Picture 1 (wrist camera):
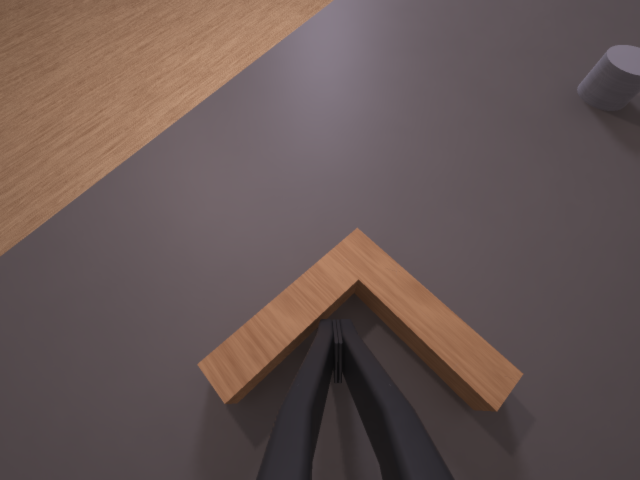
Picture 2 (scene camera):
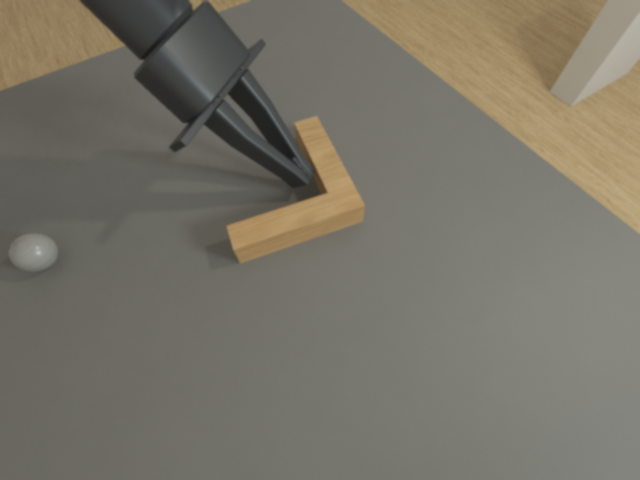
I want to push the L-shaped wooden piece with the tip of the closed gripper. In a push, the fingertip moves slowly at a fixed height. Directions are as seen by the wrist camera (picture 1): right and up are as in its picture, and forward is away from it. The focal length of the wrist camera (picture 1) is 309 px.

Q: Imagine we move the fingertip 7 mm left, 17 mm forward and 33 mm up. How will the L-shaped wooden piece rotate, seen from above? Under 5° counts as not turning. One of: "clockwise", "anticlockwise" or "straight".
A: clockwise

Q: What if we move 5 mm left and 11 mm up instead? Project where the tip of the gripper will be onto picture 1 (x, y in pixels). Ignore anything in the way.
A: (327, 318)
